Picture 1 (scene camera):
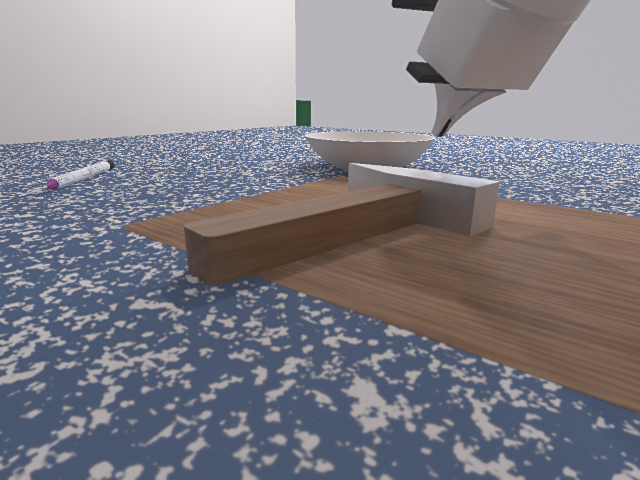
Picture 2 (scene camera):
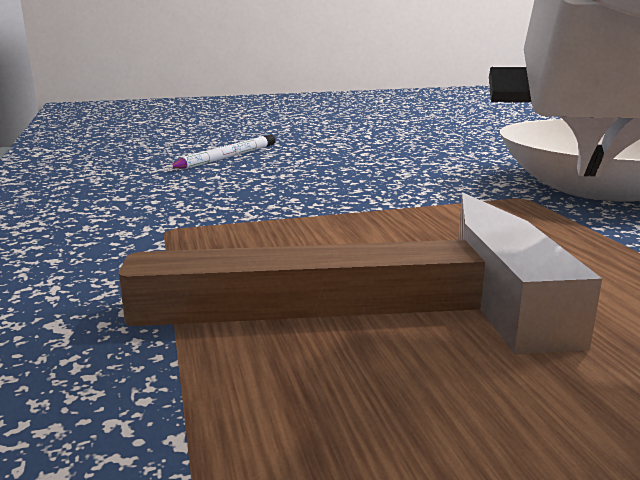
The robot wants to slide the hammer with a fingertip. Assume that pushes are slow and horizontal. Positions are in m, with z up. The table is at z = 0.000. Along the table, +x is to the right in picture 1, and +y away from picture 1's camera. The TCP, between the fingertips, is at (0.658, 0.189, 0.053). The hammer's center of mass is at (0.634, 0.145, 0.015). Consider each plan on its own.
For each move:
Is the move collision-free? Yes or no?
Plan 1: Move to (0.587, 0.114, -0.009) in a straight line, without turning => No
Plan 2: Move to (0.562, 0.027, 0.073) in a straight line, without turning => Yes
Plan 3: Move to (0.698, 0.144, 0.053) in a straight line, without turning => Yes
